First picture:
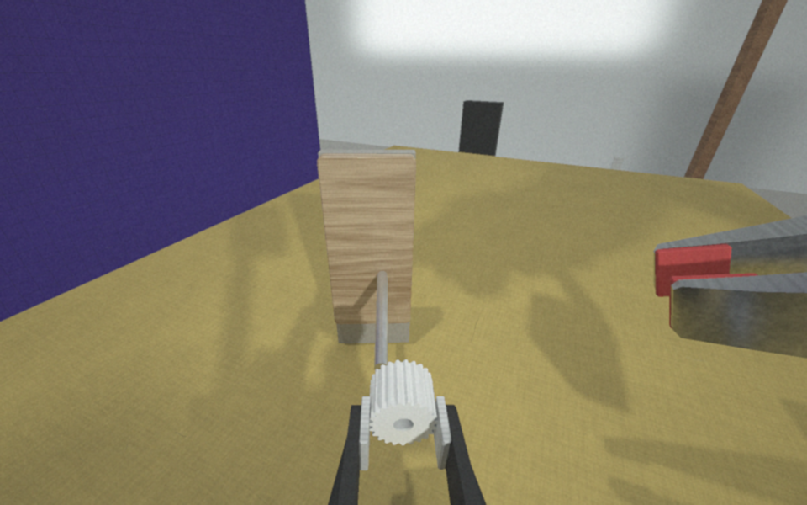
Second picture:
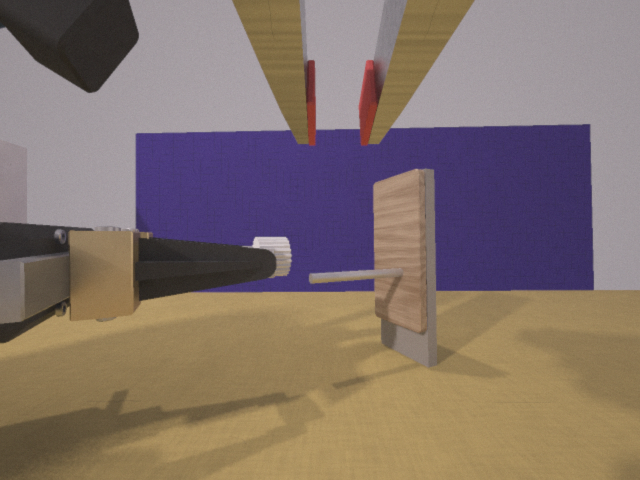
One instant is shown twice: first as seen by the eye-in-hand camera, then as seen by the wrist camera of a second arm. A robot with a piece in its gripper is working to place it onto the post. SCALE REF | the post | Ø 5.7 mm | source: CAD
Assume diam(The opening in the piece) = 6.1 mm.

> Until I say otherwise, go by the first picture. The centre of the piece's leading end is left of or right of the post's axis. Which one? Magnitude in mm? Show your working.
Leading end at (401, 381), post at (381, 368)
Gap along the axis ≈ 17.8 mm
Pushed straight on, it lands at (399, 342)
Its miss has a component of 18.7 px right
Scale that way ≈ 2.57 px/mm
Offset = 18.7 / 2.57 = 7.3 mm
=> right, 7.3 mm
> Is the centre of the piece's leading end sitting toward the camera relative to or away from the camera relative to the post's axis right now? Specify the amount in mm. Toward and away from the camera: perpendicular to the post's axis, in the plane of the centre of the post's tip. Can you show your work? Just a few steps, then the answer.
The first picture: leading end at (401, 381), post at (381, 368)
The second picture: leading end at (285, 256), post at (310, 278)
Let g be the gap along the axis, d the offset away from the first picture's camera, and s the offset to the right in the first picture
s ≈ 7.3 mm
In the first picture it looks 4.2 mm out along the axis: 0.75 g + 0.66 d - 0.02 s = 4.2
In the second picture it looks -12.6 mm across the axis (down is positive): 0.99 d + 0.13 s = -12.6
Solving: g = 17.8 mm, d = -13.7 mm
=> toward, 13.7 mm
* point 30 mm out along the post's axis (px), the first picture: (380, 442)
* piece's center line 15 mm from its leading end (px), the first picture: (403, 424)
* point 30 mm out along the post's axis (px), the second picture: (259, 282)
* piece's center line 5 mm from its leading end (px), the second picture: (275, 256)
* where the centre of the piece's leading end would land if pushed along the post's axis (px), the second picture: (315, 255)
